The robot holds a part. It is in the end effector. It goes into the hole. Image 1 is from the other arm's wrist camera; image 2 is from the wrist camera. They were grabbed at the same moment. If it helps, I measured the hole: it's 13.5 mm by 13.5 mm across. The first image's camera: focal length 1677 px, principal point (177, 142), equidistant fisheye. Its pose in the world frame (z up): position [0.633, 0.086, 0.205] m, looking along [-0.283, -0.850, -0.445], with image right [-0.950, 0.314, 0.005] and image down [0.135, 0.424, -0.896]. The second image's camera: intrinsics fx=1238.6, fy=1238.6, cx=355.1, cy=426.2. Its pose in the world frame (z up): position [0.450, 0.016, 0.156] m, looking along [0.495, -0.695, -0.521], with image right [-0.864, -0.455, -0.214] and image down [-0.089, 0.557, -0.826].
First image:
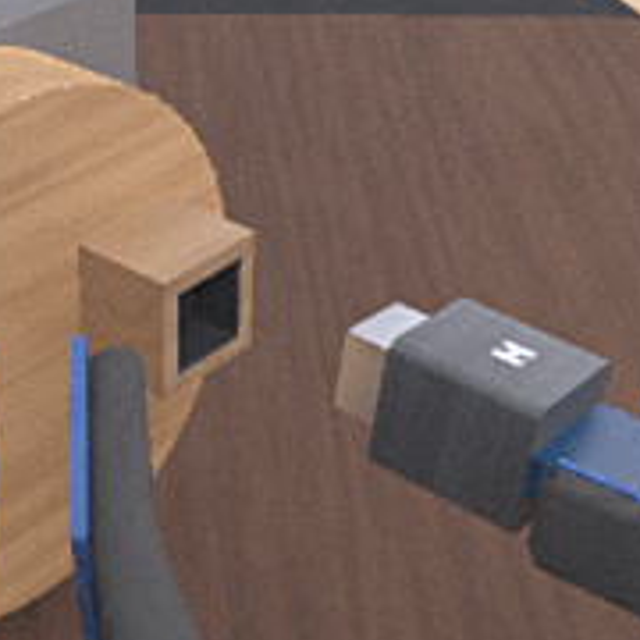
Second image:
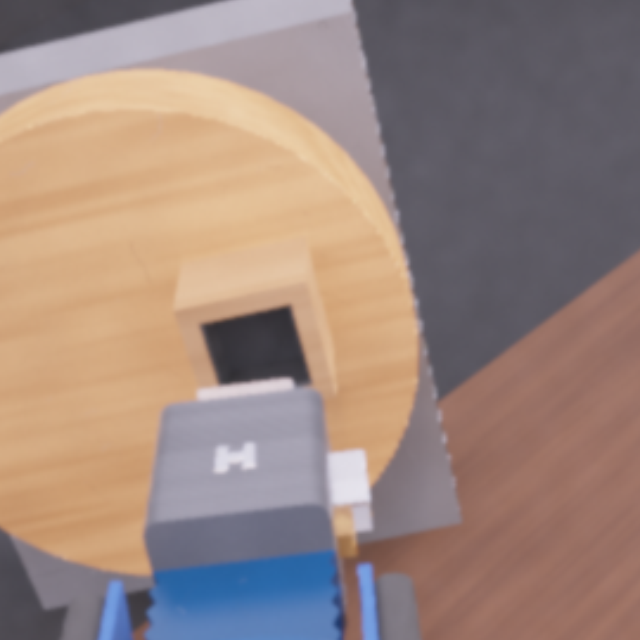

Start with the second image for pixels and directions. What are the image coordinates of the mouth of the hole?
(256, 354)
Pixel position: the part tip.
(252, 420)
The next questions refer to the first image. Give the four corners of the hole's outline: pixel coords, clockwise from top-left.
(180, 296), (238, 261), (236, 335), (180, 371)
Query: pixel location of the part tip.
(364, 353)
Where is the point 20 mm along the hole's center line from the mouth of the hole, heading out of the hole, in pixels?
(313, 364)
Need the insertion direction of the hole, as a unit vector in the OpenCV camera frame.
[-0.75, -0.30, 0.59]
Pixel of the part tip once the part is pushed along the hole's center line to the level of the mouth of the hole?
(215, 286)
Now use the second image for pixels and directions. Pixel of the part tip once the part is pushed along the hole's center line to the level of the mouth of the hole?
(256, 326)
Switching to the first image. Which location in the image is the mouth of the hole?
(209, 316)
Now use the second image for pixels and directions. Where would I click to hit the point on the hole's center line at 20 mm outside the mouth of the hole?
(253, 421)
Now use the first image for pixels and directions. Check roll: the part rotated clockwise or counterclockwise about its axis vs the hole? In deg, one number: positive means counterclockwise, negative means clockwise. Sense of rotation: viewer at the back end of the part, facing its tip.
-6
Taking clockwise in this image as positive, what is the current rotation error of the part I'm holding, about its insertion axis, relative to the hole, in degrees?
+6°
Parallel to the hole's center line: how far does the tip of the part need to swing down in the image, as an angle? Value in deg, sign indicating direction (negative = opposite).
+2
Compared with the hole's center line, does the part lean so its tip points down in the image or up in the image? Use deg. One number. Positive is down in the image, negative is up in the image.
-2
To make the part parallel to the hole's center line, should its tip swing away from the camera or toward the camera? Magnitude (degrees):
Away, 1 degree
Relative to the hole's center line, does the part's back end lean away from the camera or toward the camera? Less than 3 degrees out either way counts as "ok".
ok
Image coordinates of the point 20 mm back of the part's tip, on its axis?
(481, 409)
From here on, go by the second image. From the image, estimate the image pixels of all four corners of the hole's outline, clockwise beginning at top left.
(203, 326), (288, 307), (309, 382), (226, 400)
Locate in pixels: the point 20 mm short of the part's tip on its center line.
(249, 511)
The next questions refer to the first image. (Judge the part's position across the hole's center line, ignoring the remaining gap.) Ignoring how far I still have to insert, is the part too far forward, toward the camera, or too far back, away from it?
It's too far forward.
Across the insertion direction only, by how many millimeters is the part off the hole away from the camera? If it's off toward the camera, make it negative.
-2.1 mm
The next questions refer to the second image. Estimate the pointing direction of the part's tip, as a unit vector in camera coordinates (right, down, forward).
[-0.06, -0.55, 0.83]
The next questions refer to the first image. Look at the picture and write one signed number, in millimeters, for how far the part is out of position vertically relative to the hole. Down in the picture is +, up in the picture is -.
-4.5 mm
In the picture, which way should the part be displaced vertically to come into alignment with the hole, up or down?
Down
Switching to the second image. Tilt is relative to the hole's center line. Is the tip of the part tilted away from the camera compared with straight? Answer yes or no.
no
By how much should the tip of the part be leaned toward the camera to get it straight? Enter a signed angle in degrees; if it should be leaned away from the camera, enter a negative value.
-2°
